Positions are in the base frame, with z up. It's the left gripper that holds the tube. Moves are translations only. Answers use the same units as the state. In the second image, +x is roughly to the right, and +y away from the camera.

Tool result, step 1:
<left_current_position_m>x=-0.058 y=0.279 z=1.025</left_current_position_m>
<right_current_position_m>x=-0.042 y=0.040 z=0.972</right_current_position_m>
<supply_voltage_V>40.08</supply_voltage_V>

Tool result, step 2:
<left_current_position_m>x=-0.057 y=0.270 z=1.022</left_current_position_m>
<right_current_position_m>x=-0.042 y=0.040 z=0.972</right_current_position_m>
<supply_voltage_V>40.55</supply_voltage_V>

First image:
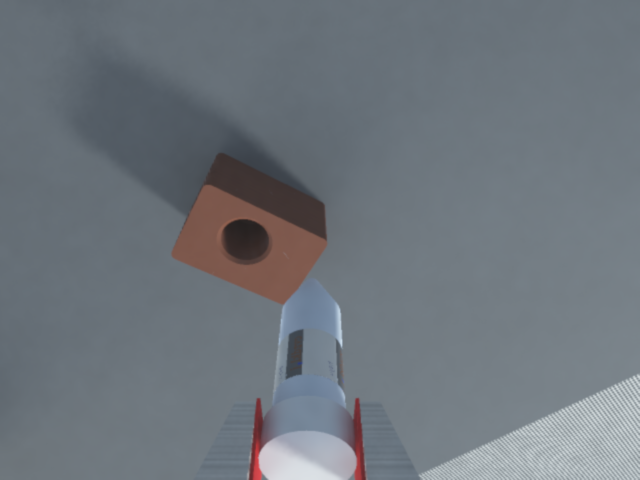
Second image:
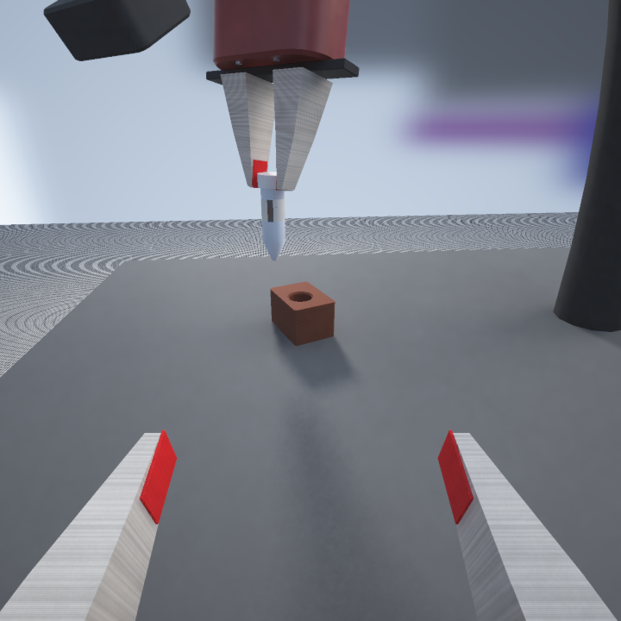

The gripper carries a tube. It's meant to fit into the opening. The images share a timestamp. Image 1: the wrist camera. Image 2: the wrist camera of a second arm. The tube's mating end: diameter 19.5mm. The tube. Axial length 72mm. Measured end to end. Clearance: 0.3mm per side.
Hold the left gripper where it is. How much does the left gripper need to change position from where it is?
x=0.000 y=0.000 z=0.000
